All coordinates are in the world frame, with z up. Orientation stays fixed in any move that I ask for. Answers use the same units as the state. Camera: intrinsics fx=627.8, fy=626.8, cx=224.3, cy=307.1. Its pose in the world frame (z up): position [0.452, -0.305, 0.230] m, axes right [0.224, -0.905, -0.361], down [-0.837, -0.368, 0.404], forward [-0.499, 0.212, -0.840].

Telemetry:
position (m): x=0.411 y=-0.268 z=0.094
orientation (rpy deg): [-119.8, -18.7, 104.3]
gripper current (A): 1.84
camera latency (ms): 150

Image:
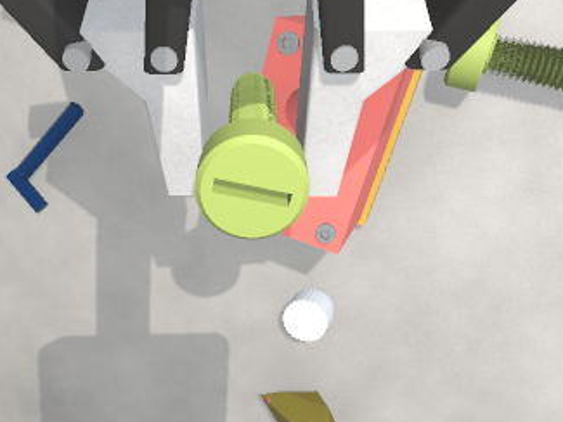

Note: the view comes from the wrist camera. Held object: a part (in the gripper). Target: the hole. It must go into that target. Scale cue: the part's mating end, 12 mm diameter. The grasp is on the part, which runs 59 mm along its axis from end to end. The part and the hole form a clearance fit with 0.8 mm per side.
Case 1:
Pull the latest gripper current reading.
1.84 A
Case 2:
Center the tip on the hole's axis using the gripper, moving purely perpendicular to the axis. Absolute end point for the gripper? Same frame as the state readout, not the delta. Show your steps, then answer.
Now at x=0.411 y=-0.268 z=0.094
Move by x=-0.002 y=-0.013 z=0.000
x: 0.411 - 0.002 = 0.409
y: -0.268 - 0.013 = -0.281
z: 0.094 + 0.000 = 0.094
=> x=0.409 y=-0.281 z=0.094
